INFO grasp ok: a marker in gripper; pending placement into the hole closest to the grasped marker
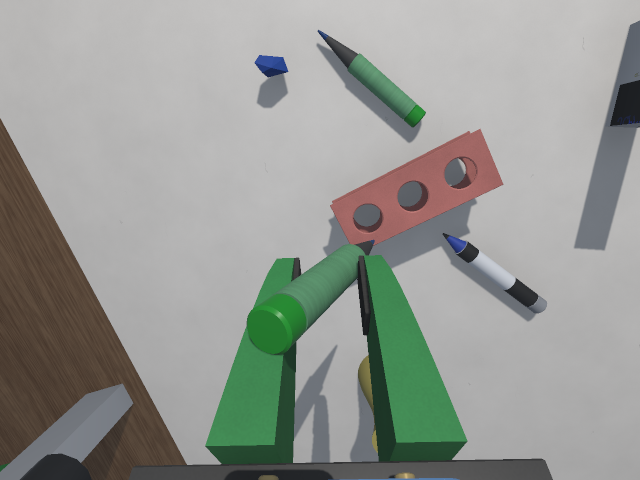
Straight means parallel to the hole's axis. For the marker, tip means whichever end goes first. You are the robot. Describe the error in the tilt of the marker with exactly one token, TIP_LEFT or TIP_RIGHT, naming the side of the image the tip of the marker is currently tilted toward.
TIP_RIGHT
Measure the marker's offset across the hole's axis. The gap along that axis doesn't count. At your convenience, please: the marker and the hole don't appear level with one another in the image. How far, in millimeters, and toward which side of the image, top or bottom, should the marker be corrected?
Toward the bottom, 2.1 mm
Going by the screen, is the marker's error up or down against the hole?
The error is up on the screen.
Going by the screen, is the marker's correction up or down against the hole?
The correction is down on the screen.
